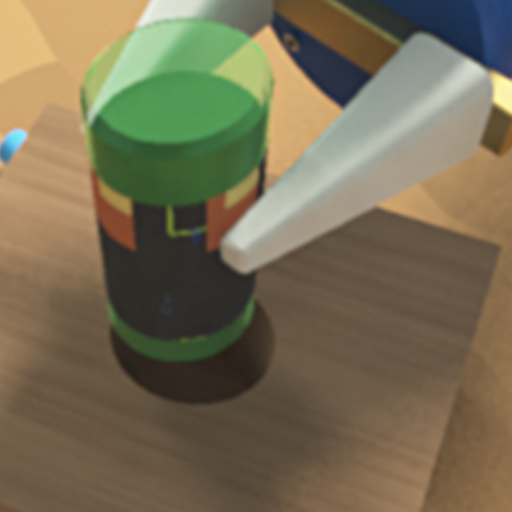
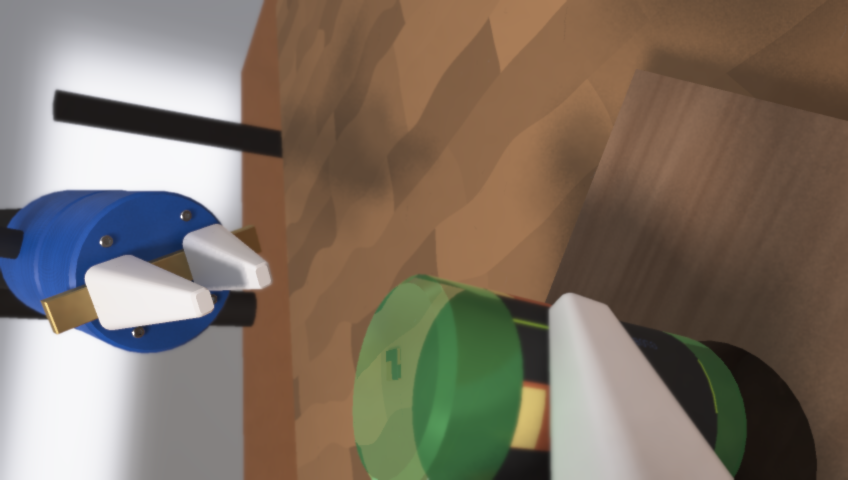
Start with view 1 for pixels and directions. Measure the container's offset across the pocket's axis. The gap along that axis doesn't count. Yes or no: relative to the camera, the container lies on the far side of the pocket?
No

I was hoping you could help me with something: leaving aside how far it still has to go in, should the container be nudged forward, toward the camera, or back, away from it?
back

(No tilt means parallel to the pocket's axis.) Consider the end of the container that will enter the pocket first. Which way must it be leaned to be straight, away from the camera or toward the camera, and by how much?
Toward the camera, 4°

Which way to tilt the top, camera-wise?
Away from the camera.

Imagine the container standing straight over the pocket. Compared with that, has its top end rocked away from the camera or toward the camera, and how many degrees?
Toward the camera, 4 degrees.

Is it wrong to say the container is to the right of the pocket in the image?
Yes

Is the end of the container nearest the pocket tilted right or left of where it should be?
right

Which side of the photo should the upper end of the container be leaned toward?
The right.

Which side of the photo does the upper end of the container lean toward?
The left.
